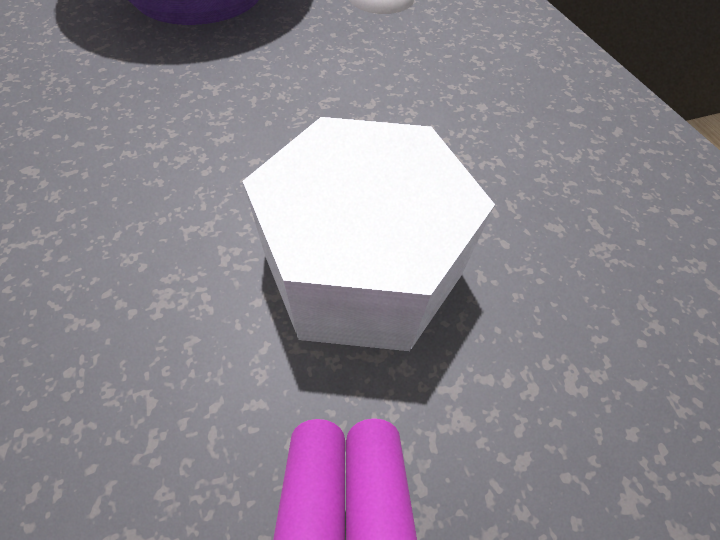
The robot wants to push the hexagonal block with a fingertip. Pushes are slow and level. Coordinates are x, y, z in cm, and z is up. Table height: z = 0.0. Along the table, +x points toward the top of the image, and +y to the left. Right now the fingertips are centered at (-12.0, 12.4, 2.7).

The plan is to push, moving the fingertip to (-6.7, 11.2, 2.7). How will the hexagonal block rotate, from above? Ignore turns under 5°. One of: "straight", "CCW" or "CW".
CCW

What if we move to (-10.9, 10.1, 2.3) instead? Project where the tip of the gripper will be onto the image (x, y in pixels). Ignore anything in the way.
(433, 410)
